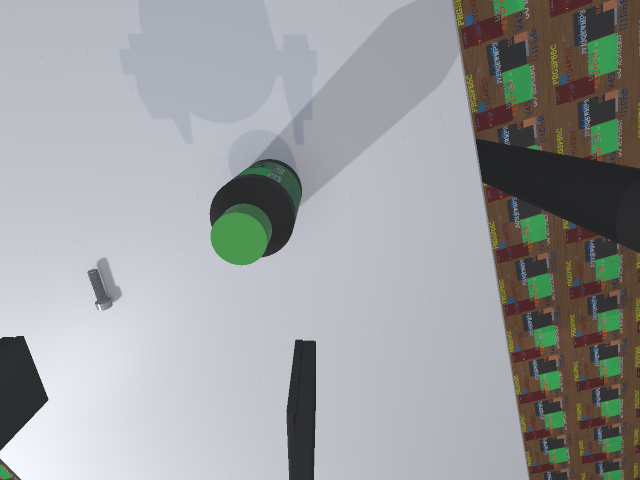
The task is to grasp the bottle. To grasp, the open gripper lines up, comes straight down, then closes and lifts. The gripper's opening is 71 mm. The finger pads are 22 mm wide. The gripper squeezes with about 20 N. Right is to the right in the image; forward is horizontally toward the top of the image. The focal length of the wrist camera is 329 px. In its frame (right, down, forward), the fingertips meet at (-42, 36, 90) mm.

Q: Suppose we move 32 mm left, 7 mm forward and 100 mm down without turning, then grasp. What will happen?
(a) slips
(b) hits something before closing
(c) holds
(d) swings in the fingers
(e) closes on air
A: b
